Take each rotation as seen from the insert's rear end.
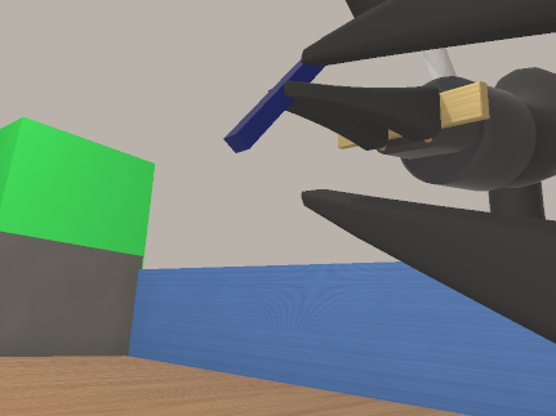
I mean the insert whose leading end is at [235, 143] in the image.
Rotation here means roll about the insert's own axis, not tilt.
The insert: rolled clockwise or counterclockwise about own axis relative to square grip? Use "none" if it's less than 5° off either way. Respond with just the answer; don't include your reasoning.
none
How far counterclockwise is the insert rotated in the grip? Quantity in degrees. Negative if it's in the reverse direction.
-1
